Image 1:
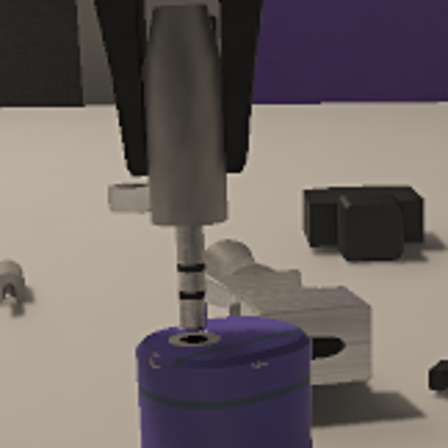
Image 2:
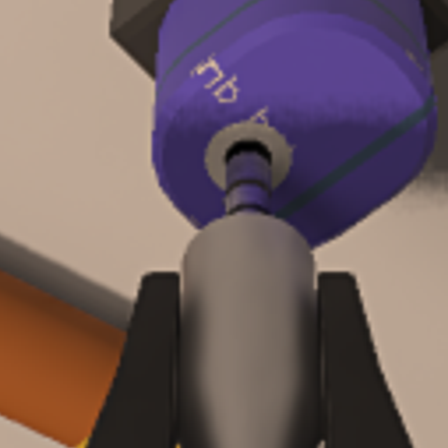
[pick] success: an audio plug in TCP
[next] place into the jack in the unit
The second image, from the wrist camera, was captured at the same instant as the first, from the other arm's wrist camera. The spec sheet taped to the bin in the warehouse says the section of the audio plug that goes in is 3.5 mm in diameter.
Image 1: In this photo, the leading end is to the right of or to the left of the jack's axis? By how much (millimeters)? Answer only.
0.0 mm

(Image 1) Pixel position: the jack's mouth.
[194, 339]

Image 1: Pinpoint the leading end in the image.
[193, 328]

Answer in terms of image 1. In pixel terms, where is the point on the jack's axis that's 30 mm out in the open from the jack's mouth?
[184, 101]

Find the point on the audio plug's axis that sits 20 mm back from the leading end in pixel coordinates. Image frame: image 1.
[187, 172]

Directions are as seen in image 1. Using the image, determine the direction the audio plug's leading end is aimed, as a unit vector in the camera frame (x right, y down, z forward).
[0.05, 0.96, 0.27]

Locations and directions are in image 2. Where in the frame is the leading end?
[248, 168]

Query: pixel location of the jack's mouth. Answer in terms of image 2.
[248, 159]

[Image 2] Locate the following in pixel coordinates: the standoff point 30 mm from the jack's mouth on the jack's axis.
[249, 392]

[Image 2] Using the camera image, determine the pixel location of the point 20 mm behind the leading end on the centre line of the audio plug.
[248, 317]

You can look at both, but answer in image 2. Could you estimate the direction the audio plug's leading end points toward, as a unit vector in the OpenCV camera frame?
[-0.02, -0.58, 0.81]

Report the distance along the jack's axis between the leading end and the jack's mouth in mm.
1.5 mm

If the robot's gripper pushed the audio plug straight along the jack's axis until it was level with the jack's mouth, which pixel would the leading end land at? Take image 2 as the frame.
[248, 159]

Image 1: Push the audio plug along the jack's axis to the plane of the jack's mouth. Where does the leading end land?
[194, 339]
